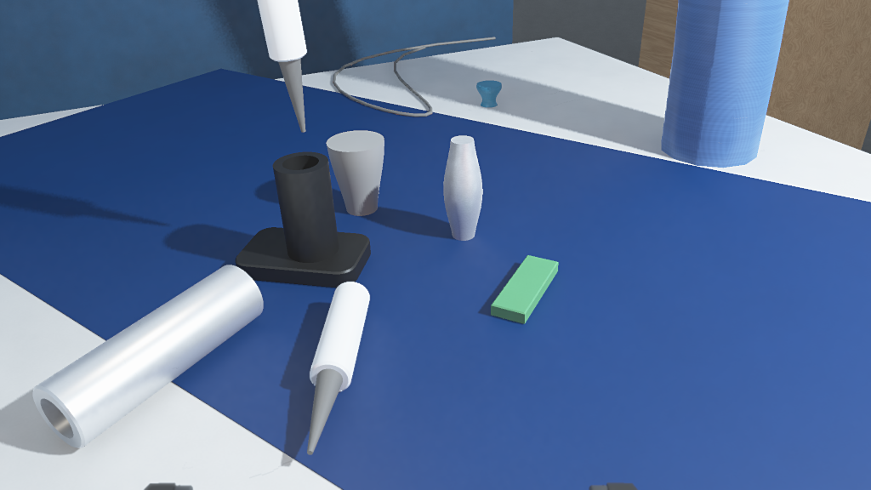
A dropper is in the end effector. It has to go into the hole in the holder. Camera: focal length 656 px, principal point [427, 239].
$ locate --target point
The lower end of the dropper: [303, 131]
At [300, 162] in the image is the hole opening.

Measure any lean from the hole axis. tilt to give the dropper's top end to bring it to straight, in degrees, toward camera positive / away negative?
-4°

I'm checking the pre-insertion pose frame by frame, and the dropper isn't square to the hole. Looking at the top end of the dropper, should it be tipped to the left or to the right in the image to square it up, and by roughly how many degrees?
To the right, about 3°

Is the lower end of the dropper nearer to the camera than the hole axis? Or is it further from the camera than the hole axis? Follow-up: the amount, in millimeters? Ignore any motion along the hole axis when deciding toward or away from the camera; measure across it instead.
Further, 4 mm

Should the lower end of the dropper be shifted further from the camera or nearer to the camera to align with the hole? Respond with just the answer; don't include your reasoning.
Nearer

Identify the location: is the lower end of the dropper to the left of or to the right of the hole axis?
Right

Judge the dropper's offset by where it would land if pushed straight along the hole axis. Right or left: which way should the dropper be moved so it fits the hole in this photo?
left
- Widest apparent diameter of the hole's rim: 37 px
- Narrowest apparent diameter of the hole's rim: 14 px
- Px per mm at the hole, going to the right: 2.0
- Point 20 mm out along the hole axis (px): [295, 125]
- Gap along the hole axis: 15 mm
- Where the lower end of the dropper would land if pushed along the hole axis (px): [307, 158]
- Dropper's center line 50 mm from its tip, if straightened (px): [289, 29]
